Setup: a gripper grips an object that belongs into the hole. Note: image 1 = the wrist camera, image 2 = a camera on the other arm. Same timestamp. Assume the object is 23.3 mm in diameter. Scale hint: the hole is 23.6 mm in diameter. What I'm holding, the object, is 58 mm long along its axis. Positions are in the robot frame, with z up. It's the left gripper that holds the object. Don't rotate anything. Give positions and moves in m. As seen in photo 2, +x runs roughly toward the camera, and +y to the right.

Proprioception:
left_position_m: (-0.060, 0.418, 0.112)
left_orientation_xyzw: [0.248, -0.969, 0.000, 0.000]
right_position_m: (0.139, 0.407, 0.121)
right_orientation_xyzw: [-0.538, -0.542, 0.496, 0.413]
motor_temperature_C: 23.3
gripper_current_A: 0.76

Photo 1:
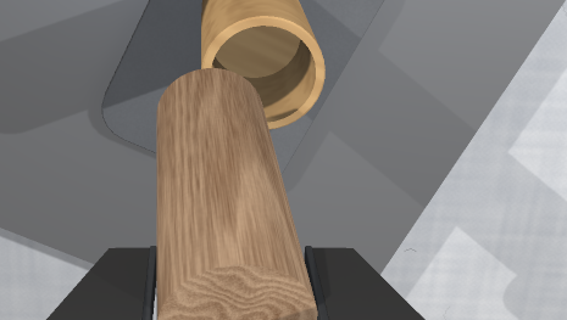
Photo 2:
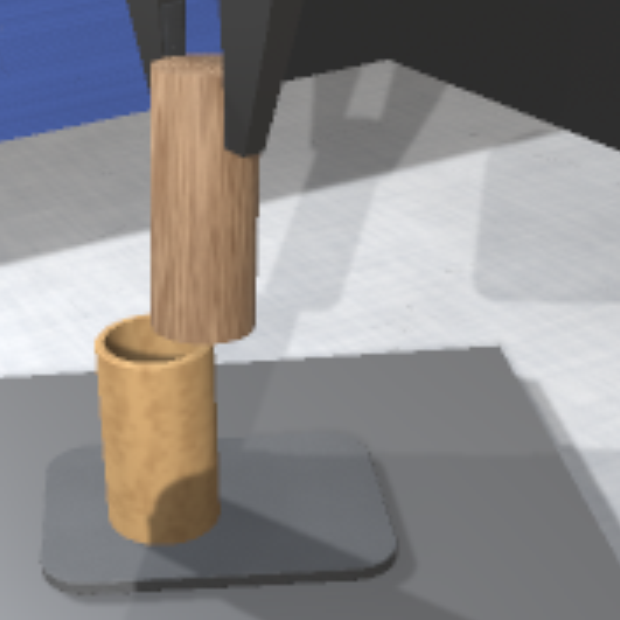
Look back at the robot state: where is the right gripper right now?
(0.139, 0.407, 0.121)

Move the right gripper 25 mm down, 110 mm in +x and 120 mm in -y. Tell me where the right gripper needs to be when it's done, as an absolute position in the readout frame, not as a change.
(0.249, 0.287, 0.096)
